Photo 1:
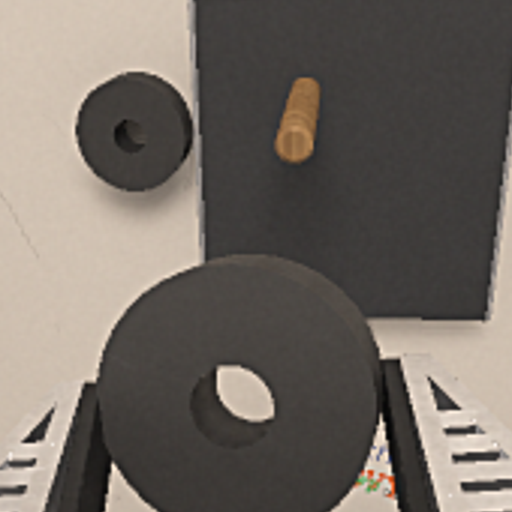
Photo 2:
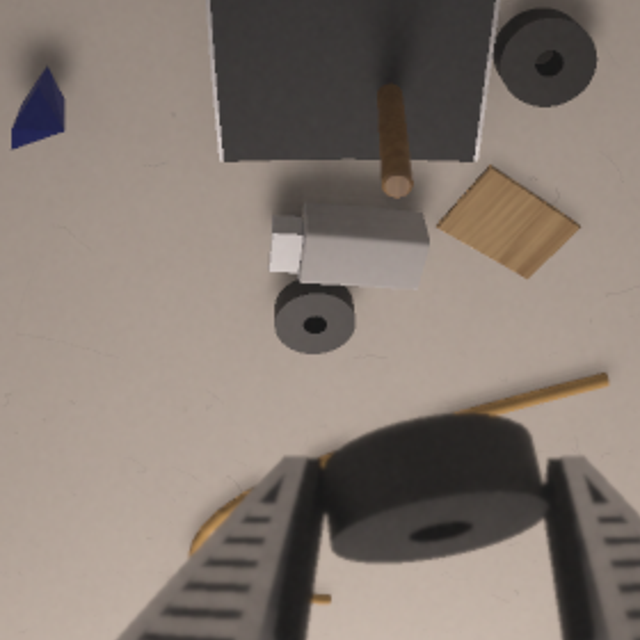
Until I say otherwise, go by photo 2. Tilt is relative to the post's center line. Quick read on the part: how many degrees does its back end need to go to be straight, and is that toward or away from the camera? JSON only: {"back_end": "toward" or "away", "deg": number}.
{"back_end": "toward", "deg": 16}
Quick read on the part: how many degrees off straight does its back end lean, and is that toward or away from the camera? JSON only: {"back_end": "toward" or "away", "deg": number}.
{"back_end": "away", "deg": 16}
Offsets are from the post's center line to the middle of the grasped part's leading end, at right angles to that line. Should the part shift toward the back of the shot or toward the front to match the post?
Toward the back
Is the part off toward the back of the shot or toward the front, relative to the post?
Toward the front
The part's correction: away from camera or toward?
Away from the camera.
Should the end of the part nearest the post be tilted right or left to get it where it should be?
right
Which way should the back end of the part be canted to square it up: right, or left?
It should be canted left.
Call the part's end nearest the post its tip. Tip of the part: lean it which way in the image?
Right
